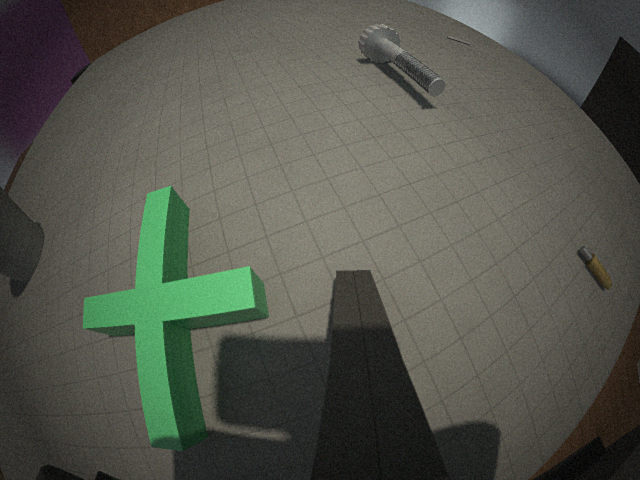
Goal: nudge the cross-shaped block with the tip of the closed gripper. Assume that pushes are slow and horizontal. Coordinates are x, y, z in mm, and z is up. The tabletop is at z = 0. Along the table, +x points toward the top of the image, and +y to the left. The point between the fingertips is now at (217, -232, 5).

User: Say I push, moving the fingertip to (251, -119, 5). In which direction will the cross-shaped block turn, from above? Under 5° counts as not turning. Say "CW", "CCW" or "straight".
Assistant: CCW
